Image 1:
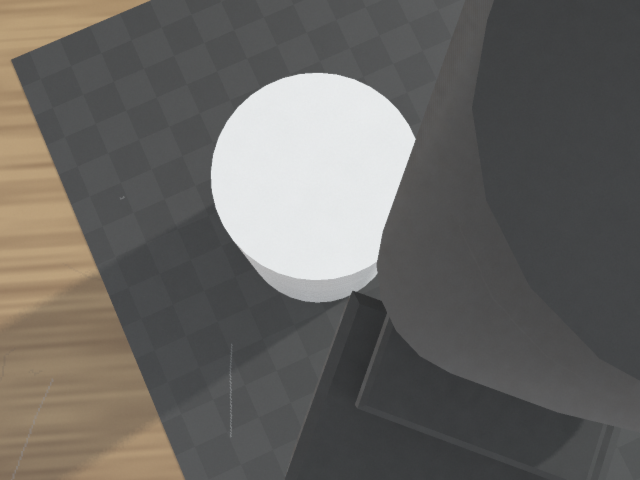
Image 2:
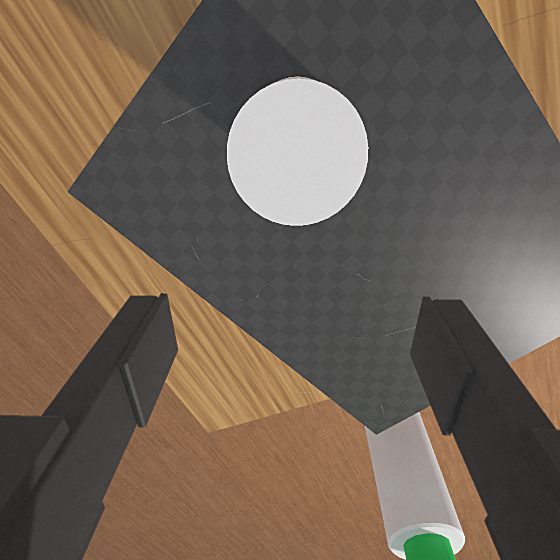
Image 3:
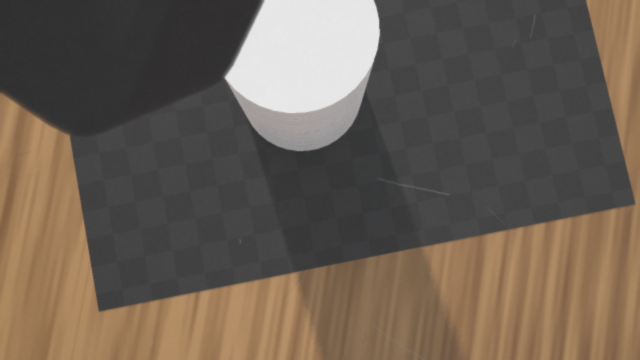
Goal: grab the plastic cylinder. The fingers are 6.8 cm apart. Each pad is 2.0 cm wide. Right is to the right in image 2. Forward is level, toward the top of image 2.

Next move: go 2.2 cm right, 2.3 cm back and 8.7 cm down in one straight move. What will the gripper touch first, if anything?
Nothing
